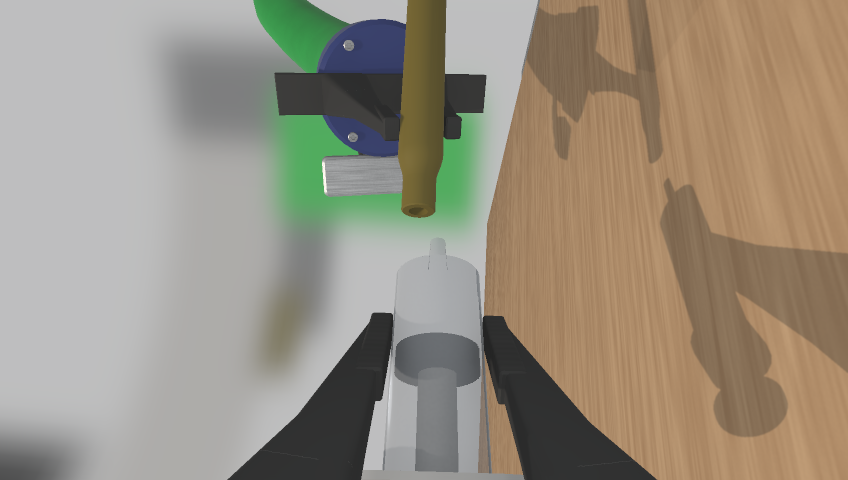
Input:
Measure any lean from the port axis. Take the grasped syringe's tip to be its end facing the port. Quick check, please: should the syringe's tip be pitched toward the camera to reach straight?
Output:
Yes

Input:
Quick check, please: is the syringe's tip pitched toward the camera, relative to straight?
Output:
No

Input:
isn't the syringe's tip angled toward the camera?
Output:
no

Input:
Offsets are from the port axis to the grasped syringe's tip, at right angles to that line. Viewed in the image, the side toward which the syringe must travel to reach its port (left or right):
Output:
Left

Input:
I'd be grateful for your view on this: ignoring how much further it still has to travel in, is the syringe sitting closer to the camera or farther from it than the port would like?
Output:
closer

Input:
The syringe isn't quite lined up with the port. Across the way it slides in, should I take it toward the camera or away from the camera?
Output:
away

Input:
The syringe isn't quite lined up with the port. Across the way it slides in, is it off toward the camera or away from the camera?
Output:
toward
